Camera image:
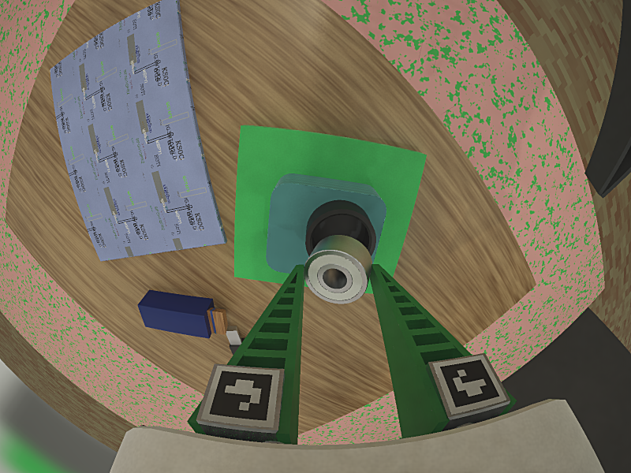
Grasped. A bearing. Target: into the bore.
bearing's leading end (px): (341, 262)
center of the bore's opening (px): (341, 242)
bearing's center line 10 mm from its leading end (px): (336, 274)
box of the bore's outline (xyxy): [312, 215, 369, 267]
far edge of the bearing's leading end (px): (346, 286)
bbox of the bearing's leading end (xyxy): [312, 235, 372, 286]
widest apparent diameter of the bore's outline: 58 px
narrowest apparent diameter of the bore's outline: 51 px
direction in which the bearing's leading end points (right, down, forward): [0.31, -0.46, 0.84]
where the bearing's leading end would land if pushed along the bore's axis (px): (339, 250)
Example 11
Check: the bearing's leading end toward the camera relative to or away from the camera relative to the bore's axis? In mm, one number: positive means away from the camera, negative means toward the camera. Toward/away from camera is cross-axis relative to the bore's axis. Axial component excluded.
4
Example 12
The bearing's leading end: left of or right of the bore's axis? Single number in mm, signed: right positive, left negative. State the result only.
-1
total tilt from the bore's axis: 18 deg
